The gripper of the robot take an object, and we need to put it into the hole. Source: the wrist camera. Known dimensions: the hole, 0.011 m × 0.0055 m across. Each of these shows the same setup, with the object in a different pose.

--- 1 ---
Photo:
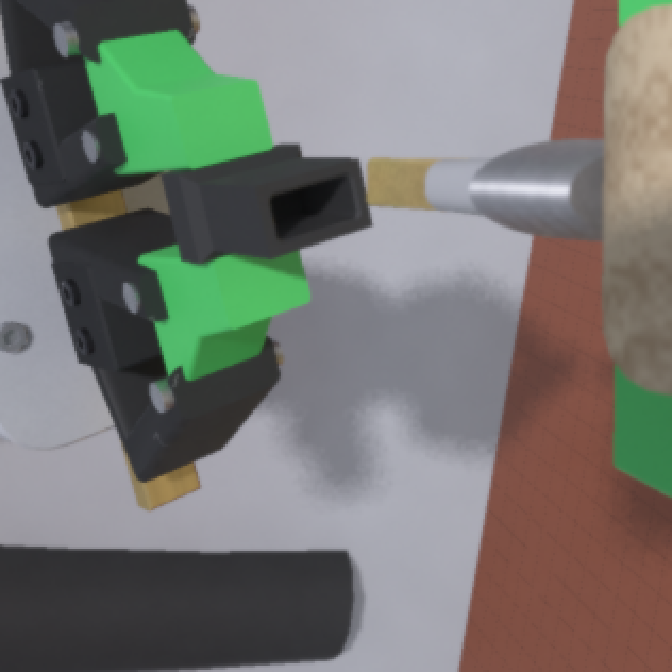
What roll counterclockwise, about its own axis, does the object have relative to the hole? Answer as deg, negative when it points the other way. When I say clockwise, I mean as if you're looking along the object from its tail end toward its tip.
-14
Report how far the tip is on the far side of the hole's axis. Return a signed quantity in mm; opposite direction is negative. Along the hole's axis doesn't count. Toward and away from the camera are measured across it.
-0.8
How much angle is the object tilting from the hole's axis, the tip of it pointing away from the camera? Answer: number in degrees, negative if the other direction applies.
0
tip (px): [407, 181]

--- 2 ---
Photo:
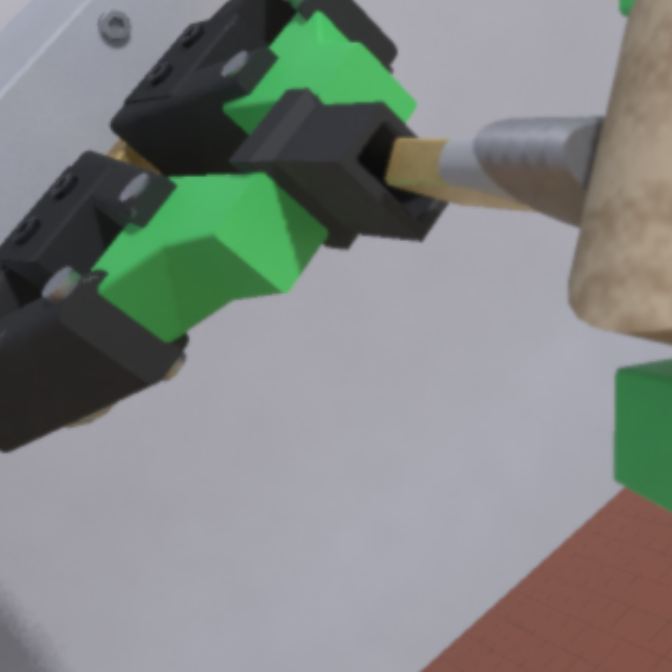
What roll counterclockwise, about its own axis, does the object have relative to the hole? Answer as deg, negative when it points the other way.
+25
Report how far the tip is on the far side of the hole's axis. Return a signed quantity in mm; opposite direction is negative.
-0.1
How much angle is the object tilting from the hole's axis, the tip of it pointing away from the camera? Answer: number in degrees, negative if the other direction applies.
+4
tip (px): [429, 172]

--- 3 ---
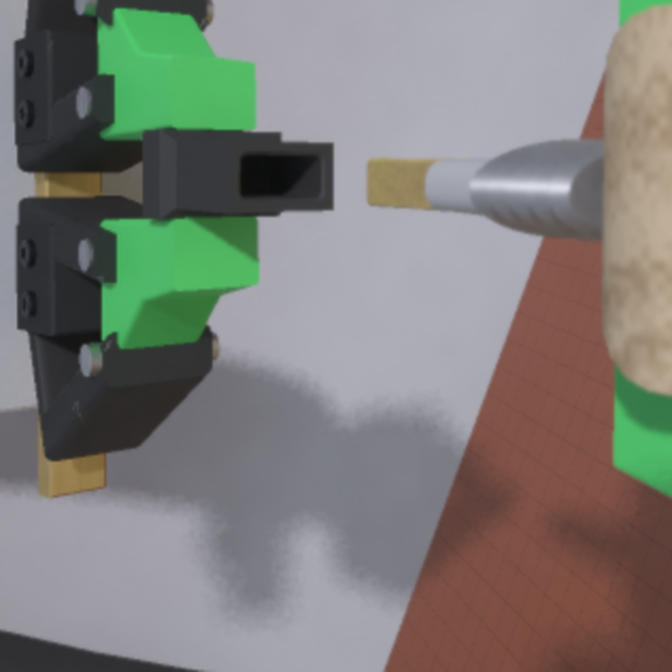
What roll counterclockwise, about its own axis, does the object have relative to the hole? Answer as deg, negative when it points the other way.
0
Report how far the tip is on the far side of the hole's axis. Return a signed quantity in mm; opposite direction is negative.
0.0
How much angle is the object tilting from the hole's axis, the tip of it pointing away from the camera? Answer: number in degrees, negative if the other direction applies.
0
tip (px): [407, 181]

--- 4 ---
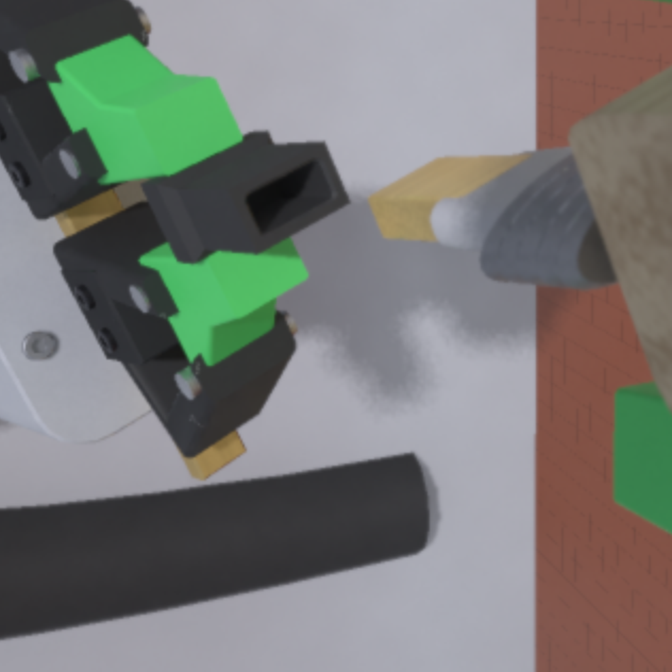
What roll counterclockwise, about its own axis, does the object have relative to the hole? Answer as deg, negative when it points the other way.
0
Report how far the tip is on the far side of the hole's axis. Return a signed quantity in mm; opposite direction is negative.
+0.1
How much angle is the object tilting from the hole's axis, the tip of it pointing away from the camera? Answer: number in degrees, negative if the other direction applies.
0
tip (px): [411, 197]

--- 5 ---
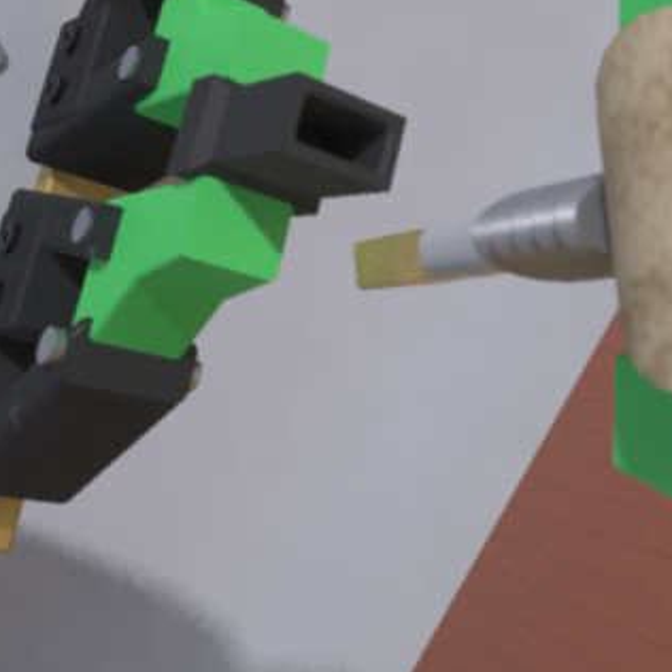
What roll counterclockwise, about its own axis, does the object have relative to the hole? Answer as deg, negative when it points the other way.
+19
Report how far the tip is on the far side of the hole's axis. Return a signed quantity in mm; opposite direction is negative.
+1.4
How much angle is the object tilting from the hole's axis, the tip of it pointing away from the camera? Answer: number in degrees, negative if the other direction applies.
-2
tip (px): [394, 263]

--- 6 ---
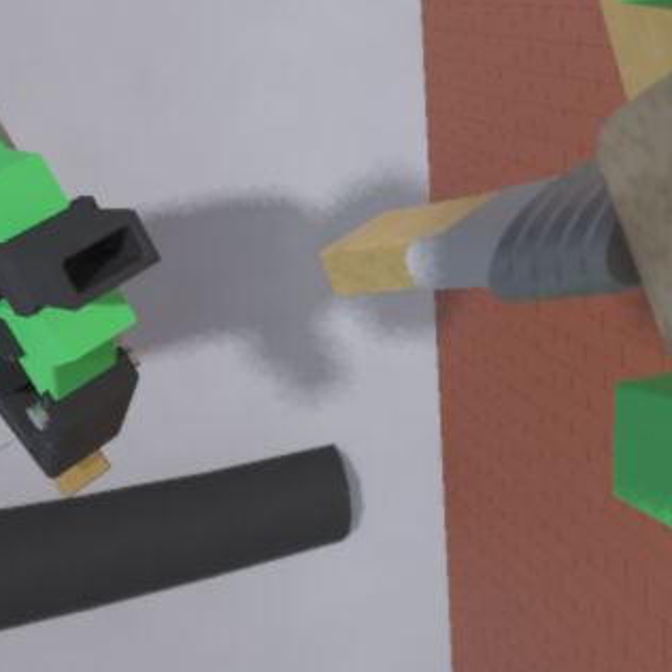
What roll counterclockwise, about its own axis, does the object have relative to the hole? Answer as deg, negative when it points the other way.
-5
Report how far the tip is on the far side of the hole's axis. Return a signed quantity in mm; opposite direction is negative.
-2.3
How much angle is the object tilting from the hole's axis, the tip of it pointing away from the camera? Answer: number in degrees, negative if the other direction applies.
-7
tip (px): [360, 253]

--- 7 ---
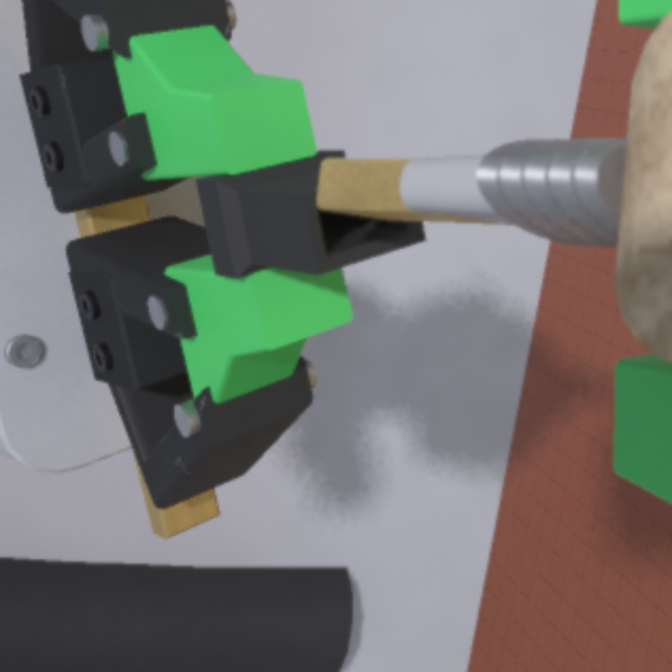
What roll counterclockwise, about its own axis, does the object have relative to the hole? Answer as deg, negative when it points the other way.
-21
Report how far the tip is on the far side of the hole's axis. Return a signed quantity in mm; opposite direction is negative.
-5.9
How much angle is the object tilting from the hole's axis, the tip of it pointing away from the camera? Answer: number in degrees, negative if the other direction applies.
-10
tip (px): [356, 190]

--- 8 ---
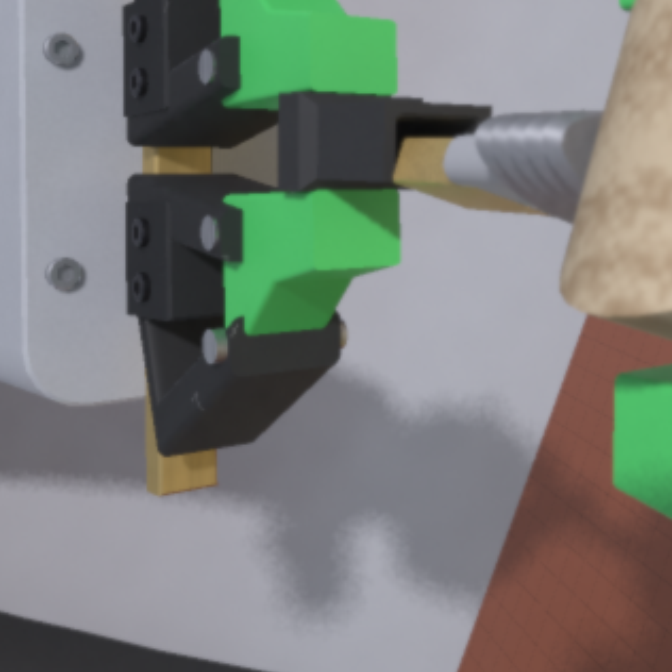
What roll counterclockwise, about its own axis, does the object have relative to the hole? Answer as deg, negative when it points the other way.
-18
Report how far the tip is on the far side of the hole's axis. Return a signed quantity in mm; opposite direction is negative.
-1.7
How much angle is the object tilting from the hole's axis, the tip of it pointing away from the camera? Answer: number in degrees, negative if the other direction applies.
+4
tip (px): [437, 174]
